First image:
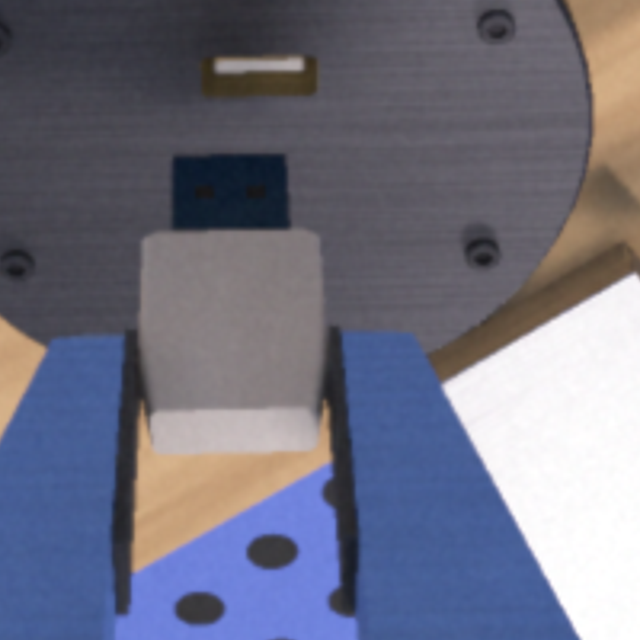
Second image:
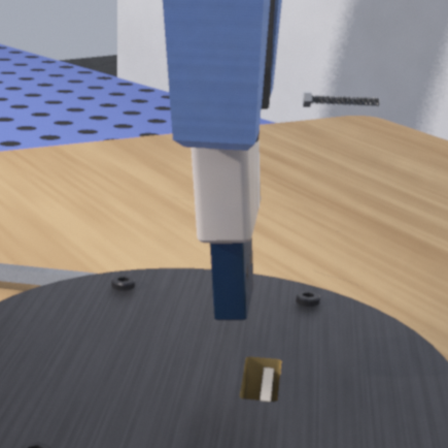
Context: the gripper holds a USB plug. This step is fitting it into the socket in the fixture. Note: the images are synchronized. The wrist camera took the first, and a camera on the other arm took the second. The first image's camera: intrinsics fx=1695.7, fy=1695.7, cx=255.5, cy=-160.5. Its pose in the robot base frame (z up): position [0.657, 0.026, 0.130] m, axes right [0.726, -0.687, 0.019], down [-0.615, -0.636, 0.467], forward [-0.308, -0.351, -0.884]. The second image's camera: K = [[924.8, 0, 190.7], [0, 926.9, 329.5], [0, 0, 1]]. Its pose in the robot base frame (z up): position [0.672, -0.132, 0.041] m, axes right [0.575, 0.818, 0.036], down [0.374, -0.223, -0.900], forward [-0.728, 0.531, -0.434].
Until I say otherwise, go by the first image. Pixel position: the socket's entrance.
(259, 76)
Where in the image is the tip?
(229, 167)
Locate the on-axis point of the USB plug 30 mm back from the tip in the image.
(234, 404)
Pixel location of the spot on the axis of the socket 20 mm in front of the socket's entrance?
(263, 196)
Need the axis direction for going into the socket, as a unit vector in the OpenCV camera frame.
[-0.02, -0.47, 0.88]
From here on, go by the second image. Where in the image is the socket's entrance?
(261, 378)
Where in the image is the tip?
(234, 303)
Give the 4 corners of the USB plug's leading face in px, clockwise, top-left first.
(223, 286), (254, 286), (246, 321), (213, 321)
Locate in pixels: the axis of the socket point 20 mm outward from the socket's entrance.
(271, 245)
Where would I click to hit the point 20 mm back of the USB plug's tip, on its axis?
(227, 164)
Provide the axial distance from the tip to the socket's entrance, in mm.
9.7 mm
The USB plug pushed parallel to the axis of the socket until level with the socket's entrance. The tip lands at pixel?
(231, 364)
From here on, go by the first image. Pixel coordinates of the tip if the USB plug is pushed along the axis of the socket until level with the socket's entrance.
(228, 111)
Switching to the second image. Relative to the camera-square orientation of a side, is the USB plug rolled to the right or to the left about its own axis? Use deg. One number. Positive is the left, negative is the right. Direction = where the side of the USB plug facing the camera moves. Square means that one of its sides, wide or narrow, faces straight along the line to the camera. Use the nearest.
+7
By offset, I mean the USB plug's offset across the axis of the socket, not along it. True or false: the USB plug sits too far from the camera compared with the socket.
True
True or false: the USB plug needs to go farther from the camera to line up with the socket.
False
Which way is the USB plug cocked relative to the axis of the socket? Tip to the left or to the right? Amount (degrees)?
right, 6°
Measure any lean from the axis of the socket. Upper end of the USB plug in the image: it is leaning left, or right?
left
